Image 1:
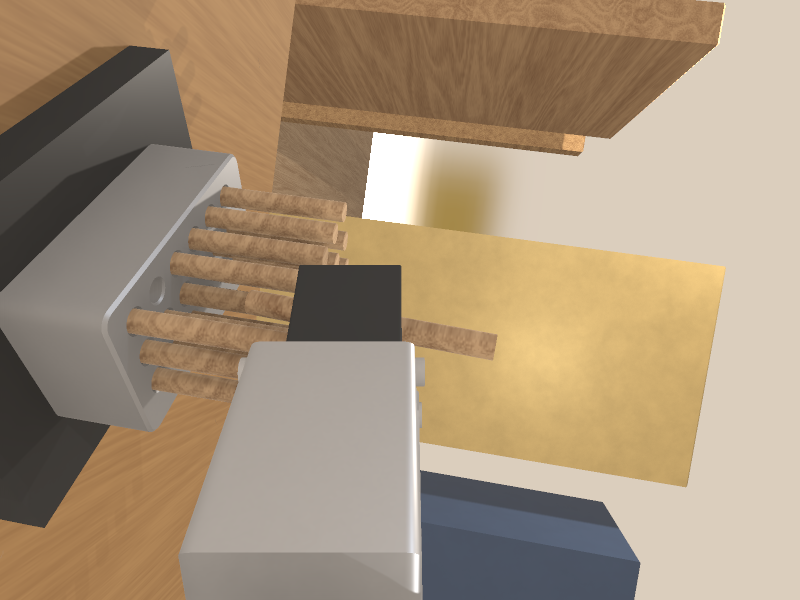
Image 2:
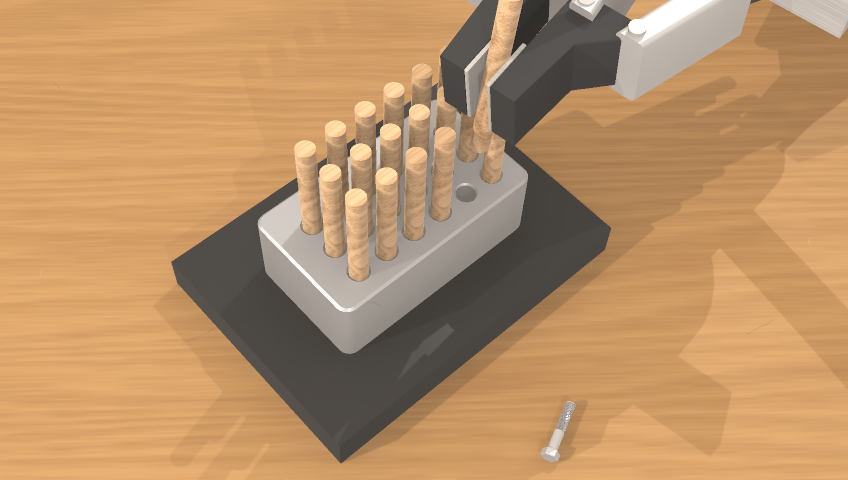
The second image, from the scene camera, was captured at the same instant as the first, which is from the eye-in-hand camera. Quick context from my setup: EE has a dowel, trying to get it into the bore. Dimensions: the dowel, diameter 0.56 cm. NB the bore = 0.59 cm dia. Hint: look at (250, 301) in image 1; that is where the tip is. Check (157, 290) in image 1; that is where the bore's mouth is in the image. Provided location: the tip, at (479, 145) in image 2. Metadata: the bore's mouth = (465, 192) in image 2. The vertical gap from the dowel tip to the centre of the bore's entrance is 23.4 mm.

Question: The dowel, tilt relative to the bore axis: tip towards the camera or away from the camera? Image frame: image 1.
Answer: Away
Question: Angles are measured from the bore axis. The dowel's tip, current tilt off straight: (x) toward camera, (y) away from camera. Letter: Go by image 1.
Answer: y
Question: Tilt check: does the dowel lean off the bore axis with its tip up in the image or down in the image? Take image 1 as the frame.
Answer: Up
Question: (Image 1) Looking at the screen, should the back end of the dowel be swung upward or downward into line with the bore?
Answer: upward
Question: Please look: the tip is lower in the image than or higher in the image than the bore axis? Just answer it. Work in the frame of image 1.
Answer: Higher
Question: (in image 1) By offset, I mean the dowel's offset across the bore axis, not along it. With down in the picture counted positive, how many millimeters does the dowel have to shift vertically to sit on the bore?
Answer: 0.7 mm
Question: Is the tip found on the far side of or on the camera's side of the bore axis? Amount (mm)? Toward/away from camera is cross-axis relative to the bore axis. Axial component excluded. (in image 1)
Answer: 2.4 mm to the camera's side
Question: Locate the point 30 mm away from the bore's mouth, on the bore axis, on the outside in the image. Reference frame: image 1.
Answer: (281, 309)
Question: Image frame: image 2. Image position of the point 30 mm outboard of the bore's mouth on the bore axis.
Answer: (472, 127)
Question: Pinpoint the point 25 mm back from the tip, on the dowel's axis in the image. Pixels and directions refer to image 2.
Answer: (493, 82)
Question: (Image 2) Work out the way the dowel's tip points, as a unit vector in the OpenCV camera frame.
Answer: [-0.10, 0.57, 0.82]
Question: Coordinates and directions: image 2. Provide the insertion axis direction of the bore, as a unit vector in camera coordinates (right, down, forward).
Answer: [-0.03, 0.55, 0.84]
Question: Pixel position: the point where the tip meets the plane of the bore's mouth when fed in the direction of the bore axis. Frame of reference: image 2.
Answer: (474, 195)
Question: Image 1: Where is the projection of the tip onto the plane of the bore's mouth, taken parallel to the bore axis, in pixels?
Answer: (152, 287)
